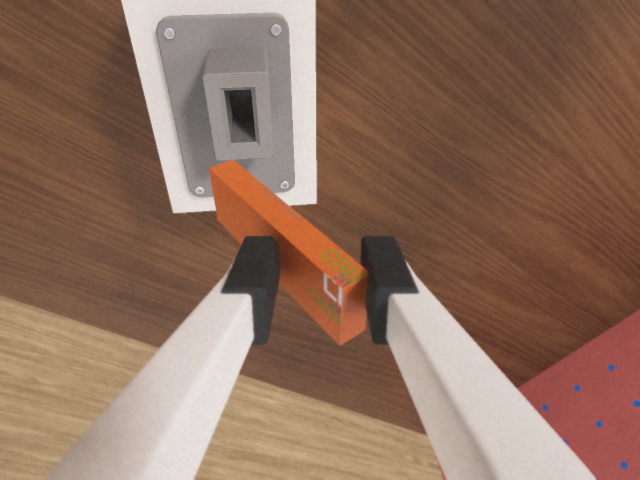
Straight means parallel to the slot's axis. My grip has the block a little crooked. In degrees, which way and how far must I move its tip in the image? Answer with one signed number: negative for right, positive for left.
-30°

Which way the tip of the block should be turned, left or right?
It should be turned to the right.

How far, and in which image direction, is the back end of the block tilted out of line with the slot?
30° to the right

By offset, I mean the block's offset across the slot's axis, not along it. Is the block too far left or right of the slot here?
left

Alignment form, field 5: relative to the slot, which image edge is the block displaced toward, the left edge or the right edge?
Left edge

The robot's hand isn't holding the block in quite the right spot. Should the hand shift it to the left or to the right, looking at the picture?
It should shift it to the right.

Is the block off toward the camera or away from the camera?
away from the camera

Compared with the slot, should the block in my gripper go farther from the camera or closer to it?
It should go closer to the camera.
